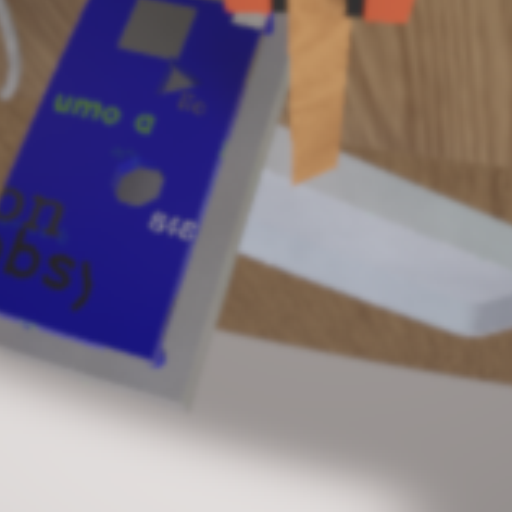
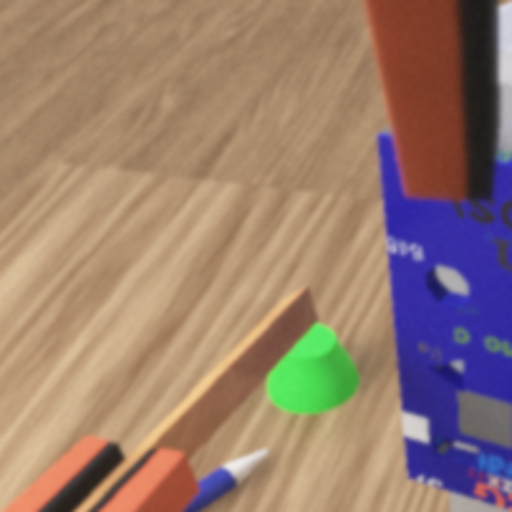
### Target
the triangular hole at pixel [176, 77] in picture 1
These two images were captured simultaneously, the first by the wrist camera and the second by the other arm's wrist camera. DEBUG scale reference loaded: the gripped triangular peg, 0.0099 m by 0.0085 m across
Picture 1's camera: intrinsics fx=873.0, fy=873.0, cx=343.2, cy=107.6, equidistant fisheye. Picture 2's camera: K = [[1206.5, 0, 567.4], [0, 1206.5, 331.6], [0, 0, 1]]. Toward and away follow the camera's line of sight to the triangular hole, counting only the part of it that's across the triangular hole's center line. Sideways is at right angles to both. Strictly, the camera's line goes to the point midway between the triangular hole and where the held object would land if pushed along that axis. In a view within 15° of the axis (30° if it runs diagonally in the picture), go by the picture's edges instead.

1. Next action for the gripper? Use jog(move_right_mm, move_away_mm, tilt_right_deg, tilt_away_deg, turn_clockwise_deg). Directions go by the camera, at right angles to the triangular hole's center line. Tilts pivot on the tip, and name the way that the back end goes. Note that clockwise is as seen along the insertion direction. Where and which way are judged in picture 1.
jog(-24.7, 28.1, 0, 0, 10)
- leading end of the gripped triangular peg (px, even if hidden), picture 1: (308, 166)
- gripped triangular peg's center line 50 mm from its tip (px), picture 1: (311, 21)
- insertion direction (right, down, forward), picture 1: [-0.04, 0.48, 0.87]
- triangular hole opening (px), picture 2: (451, 373)
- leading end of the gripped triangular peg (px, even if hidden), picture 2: (304, 300)
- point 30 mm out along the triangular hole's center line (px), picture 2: (390, 456)
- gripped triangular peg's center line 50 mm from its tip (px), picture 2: (172, 437)
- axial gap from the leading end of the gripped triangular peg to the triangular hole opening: 6.5 mm
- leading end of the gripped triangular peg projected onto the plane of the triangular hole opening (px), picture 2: (319, 285)
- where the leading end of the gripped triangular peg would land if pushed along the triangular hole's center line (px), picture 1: (308, 180)
